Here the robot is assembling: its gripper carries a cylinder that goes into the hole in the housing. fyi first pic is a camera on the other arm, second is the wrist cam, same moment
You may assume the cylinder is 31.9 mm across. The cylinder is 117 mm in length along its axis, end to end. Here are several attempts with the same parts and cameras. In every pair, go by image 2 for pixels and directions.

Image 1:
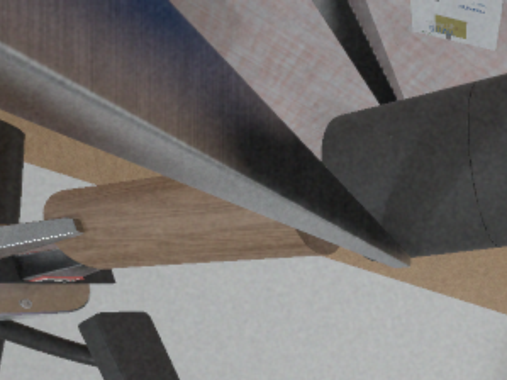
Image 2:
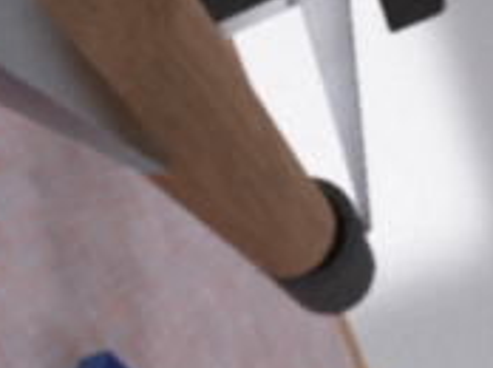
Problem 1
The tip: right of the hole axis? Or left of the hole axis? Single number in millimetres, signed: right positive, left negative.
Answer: -0.2
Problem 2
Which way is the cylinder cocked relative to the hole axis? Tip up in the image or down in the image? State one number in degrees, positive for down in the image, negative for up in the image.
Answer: 1
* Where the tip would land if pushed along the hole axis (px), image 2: (302, 250)

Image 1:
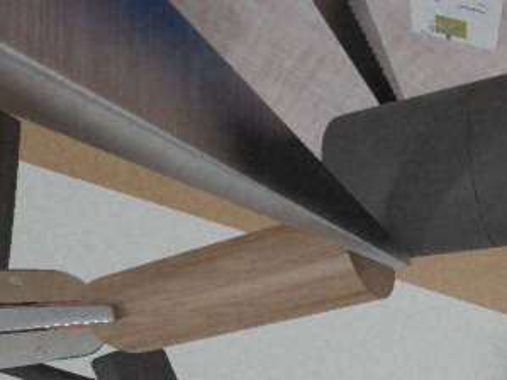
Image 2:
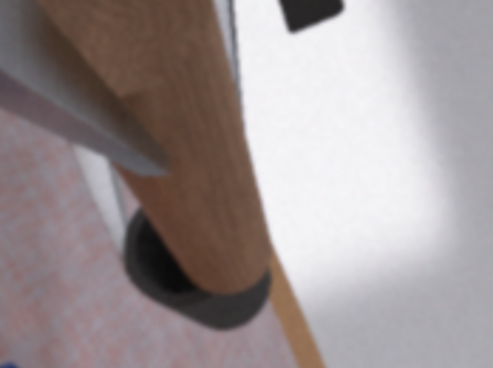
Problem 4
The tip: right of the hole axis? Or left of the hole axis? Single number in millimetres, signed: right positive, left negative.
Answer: 17.5
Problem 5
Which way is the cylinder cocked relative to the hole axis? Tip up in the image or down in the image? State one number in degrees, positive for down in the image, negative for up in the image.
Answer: 4
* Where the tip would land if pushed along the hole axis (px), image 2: (228, 249)

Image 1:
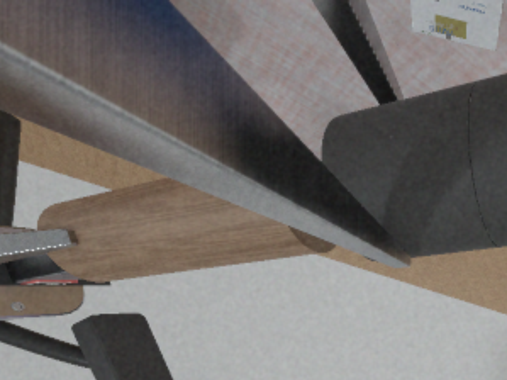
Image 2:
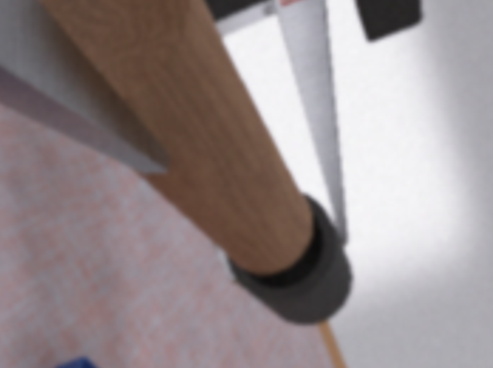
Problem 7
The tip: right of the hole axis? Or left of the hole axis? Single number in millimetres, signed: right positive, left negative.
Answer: 0.0
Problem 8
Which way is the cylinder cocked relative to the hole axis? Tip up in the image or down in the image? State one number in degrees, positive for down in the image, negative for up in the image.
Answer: 0
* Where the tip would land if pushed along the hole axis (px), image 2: (279, 244)

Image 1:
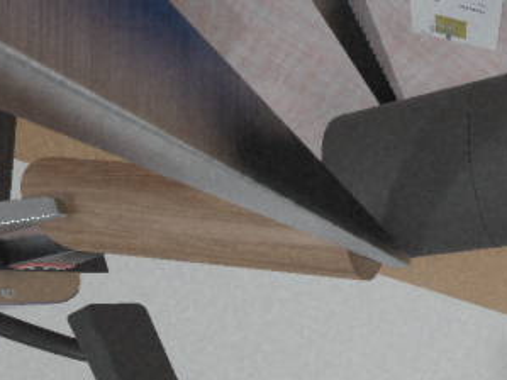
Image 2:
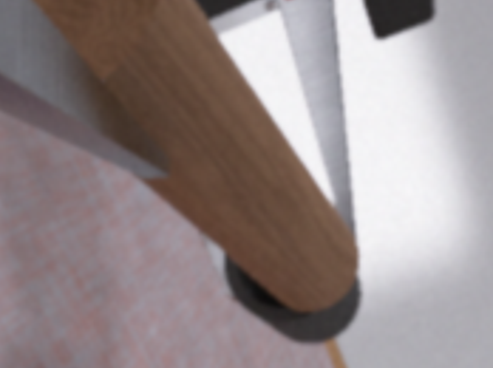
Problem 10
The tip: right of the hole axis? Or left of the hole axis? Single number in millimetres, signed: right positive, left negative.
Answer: 11.1
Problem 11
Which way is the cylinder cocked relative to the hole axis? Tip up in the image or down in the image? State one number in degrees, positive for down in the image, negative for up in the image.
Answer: 8
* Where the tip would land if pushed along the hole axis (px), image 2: (315, 267)
